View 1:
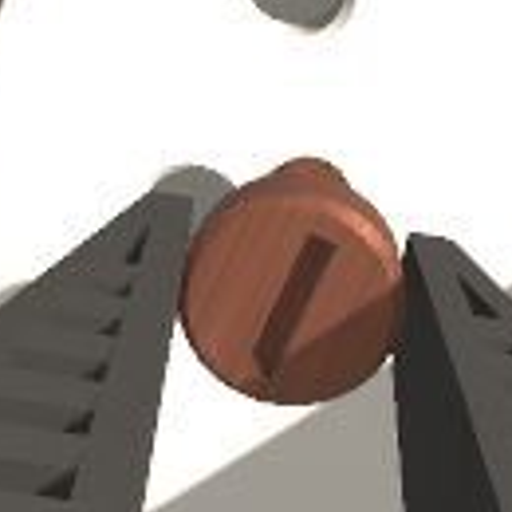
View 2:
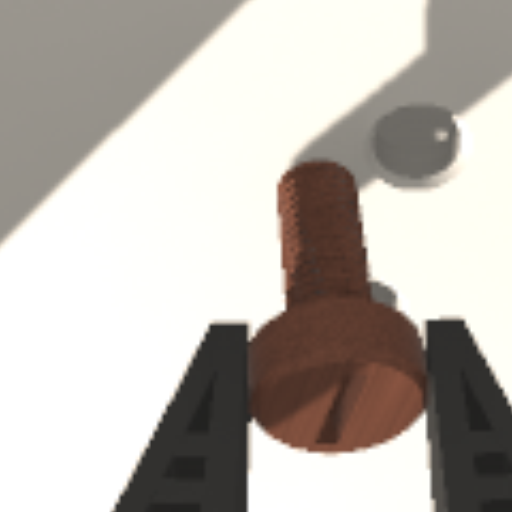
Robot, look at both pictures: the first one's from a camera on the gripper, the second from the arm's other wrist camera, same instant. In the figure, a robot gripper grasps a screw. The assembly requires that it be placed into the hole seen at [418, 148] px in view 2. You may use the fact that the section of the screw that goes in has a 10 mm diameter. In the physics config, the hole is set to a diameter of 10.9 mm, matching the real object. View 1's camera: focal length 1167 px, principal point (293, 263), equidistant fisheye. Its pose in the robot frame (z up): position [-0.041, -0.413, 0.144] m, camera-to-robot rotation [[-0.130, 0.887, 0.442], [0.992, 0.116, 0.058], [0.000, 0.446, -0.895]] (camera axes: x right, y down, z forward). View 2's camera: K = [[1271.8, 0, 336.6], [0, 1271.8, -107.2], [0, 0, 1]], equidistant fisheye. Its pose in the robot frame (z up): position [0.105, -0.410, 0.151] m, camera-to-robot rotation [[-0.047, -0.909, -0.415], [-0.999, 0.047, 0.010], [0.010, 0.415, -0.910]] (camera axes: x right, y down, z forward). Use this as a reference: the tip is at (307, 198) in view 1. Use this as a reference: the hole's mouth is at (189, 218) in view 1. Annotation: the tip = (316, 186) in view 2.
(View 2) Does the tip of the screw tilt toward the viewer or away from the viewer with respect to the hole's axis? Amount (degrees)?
Toward, 7 degrees
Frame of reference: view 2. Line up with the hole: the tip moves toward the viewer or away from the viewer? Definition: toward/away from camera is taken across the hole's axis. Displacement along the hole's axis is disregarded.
Toward
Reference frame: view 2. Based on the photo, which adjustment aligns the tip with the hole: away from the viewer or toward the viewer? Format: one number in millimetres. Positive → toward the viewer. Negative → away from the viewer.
+4
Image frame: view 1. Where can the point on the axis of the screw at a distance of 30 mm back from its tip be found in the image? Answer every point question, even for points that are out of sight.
(292, 292)
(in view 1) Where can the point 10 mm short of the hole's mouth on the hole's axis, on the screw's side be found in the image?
(182, 258)
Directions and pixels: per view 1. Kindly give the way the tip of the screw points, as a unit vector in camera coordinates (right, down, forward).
[0.05, -0.32, 0.95]
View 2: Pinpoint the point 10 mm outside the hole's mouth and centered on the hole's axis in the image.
(423, 199)
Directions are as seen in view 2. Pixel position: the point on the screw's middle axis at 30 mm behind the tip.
(338, 382)
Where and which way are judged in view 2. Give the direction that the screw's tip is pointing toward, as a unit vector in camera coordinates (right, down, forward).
[-0.09, -0.52, 0.85]
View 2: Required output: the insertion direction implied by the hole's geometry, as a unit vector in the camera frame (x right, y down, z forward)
[-0.01, -0.41, 0.91]
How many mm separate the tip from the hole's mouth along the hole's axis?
1 mm
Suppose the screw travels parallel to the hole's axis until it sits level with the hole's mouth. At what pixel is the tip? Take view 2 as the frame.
(316, 182)
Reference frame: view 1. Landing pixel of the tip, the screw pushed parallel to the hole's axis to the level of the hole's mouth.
(307, 195)
